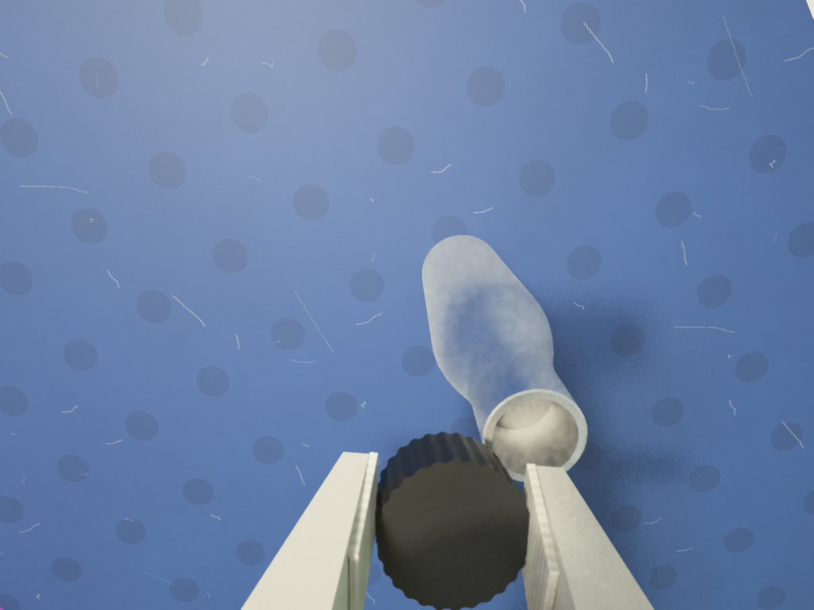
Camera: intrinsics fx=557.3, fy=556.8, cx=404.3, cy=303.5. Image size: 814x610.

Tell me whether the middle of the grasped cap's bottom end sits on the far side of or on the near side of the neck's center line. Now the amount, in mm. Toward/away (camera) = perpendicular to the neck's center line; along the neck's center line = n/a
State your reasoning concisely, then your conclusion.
Leading end at [443, 498], neck at [535, 438]
Gap along the axis ≈ 6.4 mm
Pushed straight on, it lands at [441, 478]
Its miss has a component of 15.9 px to the far side
Scale that way ≈ 4.62 px/mm
Offset = 15.9 / 4.62 = 3.4 mm
So: 3.4 mm to the far side
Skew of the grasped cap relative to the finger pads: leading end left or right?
Left
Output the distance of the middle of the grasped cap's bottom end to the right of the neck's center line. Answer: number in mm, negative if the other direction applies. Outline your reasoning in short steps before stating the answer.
Leading end at [443, 498], neck at [535, 438]
Gap along the axis ≈ 6.4 mm
Pushed straight on, it lands at [441, 478]
Its miss has a component of 101.5 px left
Scale that way ≈ 5.27 px/mm
Offset = 101.5 / 5.27 = 19.3 mm
So: -19.3
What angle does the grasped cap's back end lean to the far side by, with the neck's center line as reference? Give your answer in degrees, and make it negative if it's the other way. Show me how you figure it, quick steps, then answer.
Leading end at [443, 498]
10 mm back along its center line: [451, 525]
If it were straight, that would be at [447, 535]
The difference has a component of 8.3 px to the near side
At about 5.2 px/mm, that's 8.3 / 5.2 = 1.6 mm
Its back end leans asin(1.6 / 10) = 9° that way, so its leading end points to the far side
So: -9
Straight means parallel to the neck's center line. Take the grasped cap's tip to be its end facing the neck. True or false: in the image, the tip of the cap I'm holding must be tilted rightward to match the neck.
True
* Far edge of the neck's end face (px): [546, 482]
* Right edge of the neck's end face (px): [587, 425]
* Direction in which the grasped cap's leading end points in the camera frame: [-0.07, -0.10, 0.99]
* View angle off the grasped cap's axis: 26°
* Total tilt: 11°
